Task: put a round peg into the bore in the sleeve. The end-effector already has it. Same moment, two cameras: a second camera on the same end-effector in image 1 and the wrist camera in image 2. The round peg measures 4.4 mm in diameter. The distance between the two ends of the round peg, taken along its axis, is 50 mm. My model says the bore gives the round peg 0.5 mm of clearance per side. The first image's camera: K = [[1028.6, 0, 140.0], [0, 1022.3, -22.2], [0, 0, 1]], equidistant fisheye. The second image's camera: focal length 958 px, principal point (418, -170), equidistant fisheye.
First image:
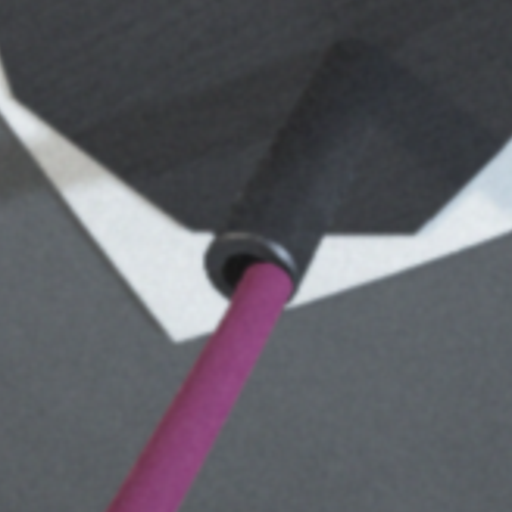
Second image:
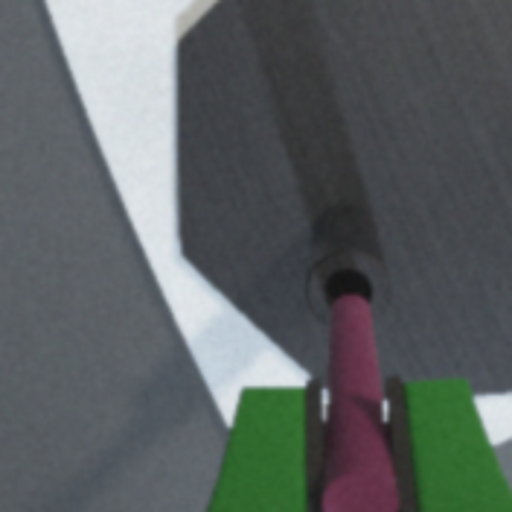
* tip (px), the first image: (268, 282)
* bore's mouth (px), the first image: (249, 275)
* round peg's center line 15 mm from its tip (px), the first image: (207, 395)
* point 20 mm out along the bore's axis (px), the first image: (162, 427)
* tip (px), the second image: (350, 314)
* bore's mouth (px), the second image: (348, 291)
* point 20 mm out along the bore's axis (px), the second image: (350, 338)
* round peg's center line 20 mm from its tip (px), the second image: (353, 366)
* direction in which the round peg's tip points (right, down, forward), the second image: [-0.08, 0.26, 0.96]
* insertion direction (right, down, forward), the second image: [-0.08, 0.26, 0.96]
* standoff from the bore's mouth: 1 mm
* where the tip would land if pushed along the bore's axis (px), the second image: (350, 311)
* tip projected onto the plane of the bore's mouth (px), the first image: (272, 275)
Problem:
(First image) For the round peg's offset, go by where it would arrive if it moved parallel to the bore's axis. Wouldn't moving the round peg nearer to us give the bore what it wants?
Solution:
No
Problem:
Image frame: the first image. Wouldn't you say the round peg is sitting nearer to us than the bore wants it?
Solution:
Yes
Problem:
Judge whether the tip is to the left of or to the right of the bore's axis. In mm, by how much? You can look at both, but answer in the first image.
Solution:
2 mm right
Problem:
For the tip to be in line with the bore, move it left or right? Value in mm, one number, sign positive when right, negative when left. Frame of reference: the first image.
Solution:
-2
